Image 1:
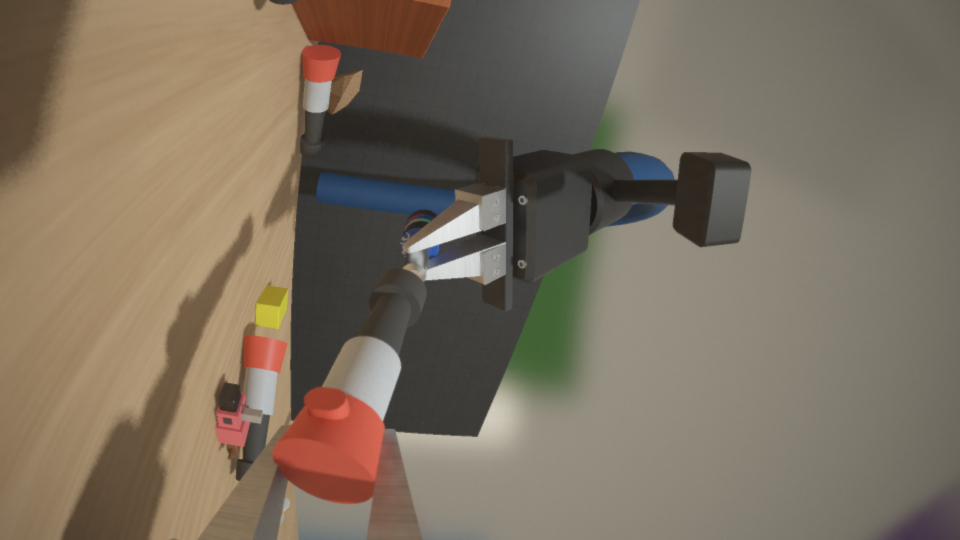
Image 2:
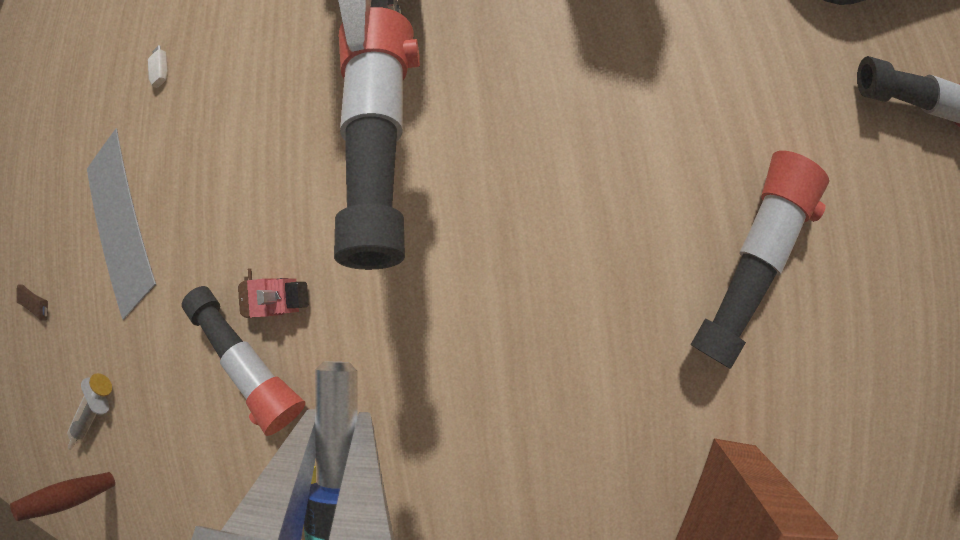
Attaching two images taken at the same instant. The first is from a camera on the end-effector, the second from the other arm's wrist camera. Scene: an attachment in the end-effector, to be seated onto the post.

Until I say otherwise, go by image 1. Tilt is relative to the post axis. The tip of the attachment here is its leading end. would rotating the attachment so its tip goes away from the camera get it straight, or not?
yes

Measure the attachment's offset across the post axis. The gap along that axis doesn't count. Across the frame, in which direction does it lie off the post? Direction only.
left

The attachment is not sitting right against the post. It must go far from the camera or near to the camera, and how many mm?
Far from the camera, by 7 mm.

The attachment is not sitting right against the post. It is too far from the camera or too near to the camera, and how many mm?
Too near to the camera, by 7 mm.

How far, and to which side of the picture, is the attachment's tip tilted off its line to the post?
6° to the right
